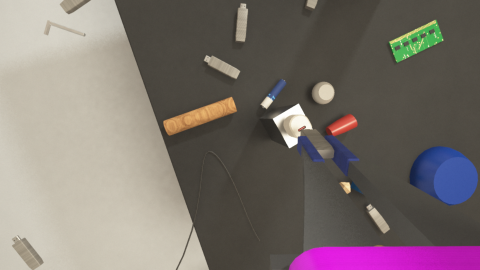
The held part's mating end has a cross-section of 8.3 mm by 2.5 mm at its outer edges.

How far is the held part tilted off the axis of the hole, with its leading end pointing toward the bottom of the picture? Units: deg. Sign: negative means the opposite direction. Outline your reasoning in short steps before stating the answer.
Leading end at [305, 130]
30 mm back along its center line: [316, 143]
If it were straight, that would be at [321, 132]
The difference has a component of 11.5 px toward the bottom of the picture
At about 1.34 px/mm, that's 11.5 / 1.34 = 8.6 mm
Its tail end leans asin(8.6 / 30) = 17° that way, so its leading end points toward the top of the picture
=> -17
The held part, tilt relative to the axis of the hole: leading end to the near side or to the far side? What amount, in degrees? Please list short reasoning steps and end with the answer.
Leading end at [305, 130]
30 mm back along its center line: [316, 143]
If it were straight, that would be at [321, 132]
The difference has a component of 2.6 px to the near side
At about 1.29 px/mm, that's 2.6 / 1.29 = 2.0 mm
Its tail end leans asin(2.0 / 30) = 4° that way, so its leading end points to the far side
=> 4° to the far side
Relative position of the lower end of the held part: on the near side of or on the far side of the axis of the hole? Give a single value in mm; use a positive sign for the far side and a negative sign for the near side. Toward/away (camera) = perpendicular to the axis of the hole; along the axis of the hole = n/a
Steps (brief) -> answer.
Leading end at [305, 130], hole at [302, 128]
Gap along the axis ≈ 12.4 mm
Pushed straight in, it lands at [300, 129]
Its miss has a component of 1.0 px to the near side
Scale that way ≈ 1.04 px/mm
Offset = 1.0 / 1.04 = 1.0 mm
=> -1.0
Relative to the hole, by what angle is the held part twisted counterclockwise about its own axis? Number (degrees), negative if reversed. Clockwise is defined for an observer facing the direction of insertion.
-28
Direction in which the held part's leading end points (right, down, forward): [0.03, -0.34, 0.94]
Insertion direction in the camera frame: [-0.08, -0.07, 0.99]
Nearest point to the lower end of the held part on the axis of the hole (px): [307, 129]
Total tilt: 17°
